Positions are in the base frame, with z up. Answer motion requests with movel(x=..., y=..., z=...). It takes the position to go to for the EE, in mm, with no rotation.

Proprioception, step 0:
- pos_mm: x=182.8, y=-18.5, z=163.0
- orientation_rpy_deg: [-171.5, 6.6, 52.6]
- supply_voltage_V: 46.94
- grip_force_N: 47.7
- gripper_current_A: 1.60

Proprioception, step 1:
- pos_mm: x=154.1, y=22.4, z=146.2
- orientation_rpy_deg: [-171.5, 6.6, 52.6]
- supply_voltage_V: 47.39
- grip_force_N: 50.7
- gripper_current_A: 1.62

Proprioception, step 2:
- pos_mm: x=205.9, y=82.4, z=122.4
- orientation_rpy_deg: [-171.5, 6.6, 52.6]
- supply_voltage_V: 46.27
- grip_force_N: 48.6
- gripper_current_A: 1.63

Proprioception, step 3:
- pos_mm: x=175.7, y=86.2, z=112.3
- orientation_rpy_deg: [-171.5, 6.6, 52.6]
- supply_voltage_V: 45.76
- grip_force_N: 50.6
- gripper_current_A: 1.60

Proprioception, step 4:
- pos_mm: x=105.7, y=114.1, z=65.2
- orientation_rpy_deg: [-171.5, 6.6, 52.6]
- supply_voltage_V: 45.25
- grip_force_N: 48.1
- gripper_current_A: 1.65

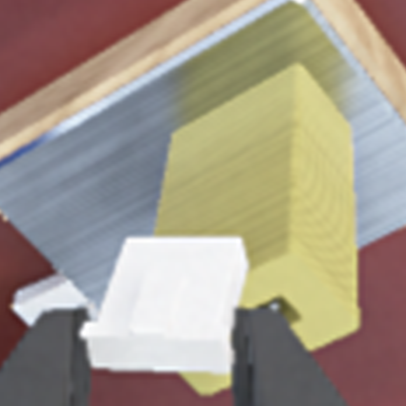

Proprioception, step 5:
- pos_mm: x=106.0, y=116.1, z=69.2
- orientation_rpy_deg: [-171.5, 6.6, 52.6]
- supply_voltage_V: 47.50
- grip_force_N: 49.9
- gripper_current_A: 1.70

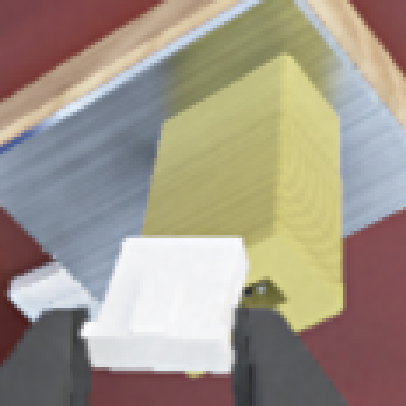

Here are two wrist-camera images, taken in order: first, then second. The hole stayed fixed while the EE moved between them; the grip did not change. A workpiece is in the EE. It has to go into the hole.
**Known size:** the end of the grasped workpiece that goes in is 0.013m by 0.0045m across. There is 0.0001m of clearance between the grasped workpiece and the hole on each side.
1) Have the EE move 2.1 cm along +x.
movel(x=127.0, y=116.1, z=69.2)
